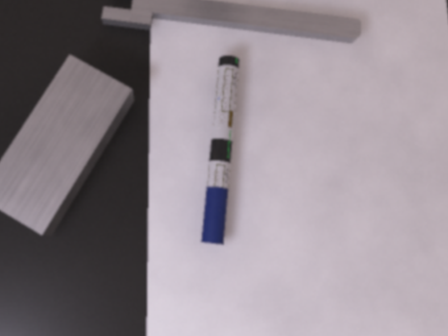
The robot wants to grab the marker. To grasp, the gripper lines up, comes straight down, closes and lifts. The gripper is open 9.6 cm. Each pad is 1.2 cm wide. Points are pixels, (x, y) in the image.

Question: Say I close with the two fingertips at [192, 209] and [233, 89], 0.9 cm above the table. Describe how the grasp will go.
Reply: A finger hits the marker on the way in.
